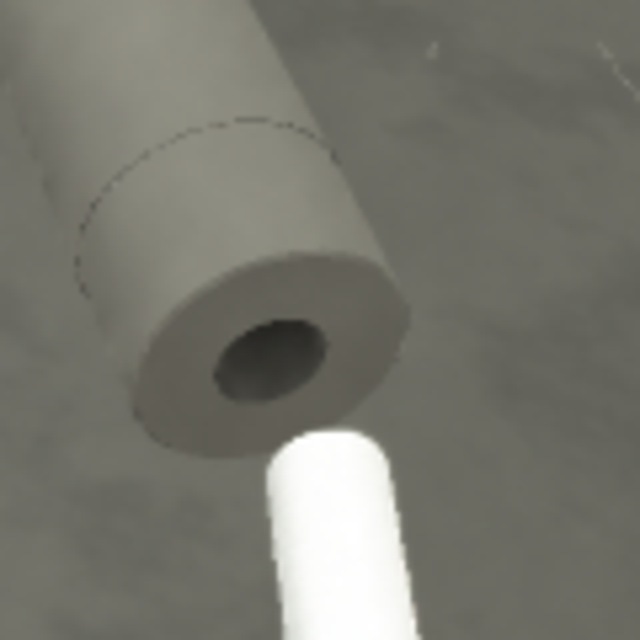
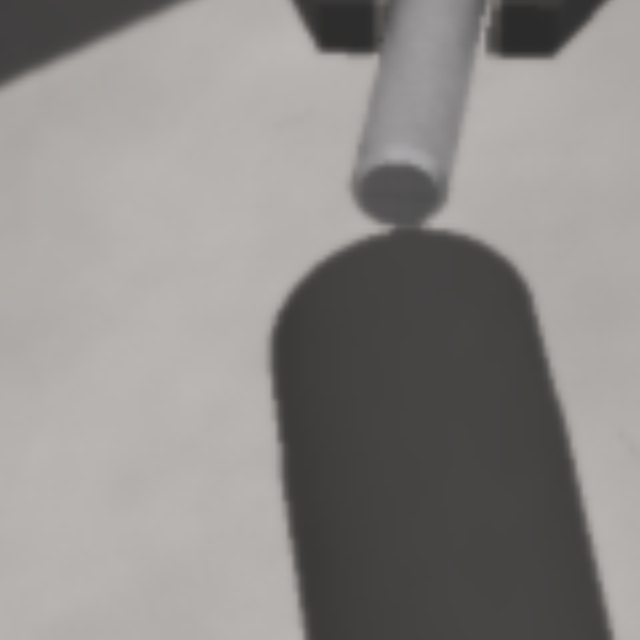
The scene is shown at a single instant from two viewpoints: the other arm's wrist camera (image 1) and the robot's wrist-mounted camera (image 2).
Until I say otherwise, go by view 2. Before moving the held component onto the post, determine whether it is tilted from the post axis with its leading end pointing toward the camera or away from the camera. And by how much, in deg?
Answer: 7 degrees away
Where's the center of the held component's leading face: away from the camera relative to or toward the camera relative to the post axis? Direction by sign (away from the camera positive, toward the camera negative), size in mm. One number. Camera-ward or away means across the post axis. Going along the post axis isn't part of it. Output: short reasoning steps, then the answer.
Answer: View 2: leading end at x=401, y=341, post at x=398, y=194
View 1: leading end at x=270, y=362, post at x=325, y=466
Let g be the gap along the axis, d the offset away from view 2's camera, and s the offset to the right in view 2
s ≈ 2.2 mm
In view 2 it looks 8.9 mm out along the axis: 0.62 g + 0.79 d - 0.01 s = 8.9
In view 1 it looks 6.7 mm out along the axis: 0.7 g - 0.71 d + 0.02 s = 6.7
Solving: g = 11.7 mm, d = 2.1 mm
Final answer: +2.1
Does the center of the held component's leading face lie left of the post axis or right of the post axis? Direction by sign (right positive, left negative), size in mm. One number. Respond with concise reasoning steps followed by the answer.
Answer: Leading end at x=401, y=341, post at x=398, y=194
Gap along the axis ≈ 11.7 mm
Pushed straight on, it lands at x=425, y=225
Its miss has a component of 33.0 px right
Scale that way ≈ 14.98 px/mm
Offset = 33.0 / 14.98 = 2.2 mm
Final answer: +2.2
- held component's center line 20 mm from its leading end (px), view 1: x=171, y=146
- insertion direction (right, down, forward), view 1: [-0.04, 0.74, -0.67]
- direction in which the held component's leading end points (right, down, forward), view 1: [0.20, 0.77, -0.60]
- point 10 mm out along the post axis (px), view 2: x=376, y=292
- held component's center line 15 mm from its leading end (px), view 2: x=428, y=488
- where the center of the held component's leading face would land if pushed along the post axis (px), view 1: x=288, y=499
